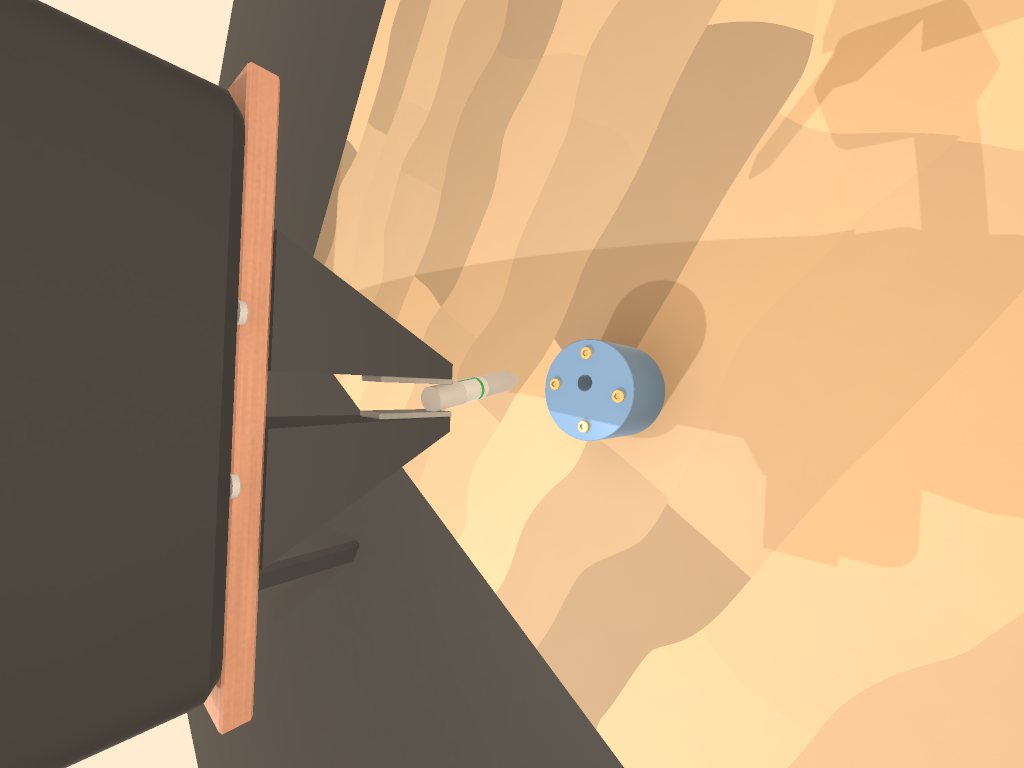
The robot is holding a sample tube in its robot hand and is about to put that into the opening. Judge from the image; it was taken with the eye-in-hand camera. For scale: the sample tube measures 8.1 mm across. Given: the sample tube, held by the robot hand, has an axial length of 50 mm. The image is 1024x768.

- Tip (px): (516, 378)
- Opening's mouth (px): (584, 382)
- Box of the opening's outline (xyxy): [577, 374, 591, 390]
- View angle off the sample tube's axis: 32°
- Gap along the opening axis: 69 mm
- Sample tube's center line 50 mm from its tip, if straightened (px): (414, 372)
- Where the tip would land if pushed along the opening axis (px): (599, 383)
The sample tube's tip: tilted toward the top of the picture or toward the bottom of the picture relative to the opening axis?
Up
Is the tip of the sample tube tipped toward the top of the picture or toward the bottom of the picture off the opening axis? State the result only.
Up
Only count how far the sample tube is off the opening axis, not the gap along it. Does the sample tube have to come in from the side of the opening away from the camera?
No
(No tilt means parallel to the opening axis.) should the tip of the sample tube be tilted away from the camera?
no
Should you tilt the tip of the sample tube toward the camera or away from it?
toward
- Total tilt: 13°
